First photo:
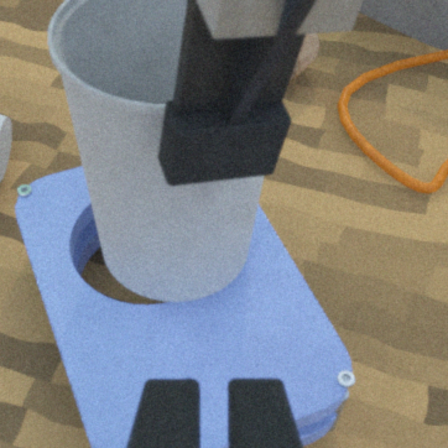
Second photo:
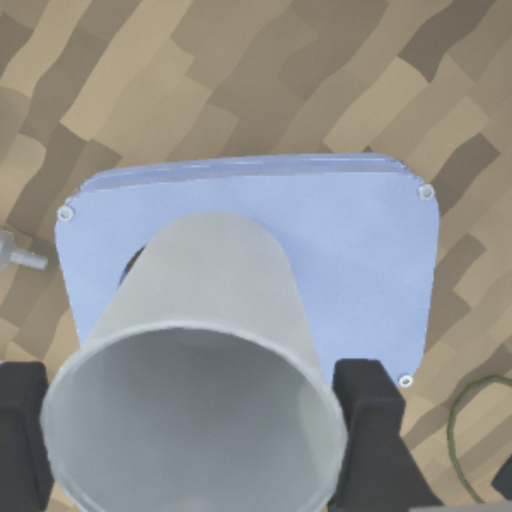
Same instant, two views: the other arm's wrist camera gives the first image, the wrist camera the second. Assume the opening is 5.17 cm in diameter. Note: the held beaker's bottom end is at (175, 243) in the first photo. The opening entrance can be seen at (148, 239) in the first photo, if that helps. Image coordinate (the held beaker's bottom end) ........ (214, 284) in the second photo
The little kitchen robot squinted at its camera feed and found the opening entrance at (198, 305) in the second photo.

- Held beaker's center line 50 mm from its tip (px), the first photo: (174, 119)
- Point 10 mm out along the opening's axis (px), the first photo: (146, 219)
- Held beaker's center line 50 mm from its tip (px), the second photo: (201, 378)
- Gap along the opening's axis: 1.2 mm
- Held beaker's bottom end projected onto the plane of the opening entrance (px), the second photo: (214, 283)
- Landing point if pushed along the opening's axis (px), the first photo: (175, 245)
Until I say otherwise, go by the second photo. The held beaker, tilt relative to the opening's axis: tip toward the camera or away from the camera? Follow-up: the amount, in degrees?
Away, 1.1°
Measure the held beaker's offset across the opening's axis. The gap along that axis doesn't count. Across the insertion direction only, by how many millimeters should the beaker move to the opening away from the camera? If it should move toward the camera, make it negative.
+8.3 mm
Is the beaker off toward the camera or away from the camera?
toward the camera
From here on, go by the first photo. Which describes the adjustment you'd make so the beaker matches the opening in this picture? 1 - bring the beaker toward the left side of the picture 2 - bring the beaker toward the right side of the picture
1
